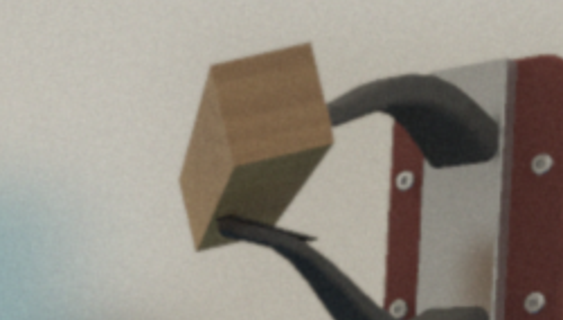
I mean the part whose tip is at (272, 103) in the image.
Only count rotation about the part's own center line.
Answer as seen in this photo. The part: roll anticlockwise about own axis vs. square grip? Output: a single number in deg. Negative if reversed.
16
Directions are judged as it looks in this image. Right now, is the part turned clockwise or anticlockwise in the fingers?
Anticlockwise
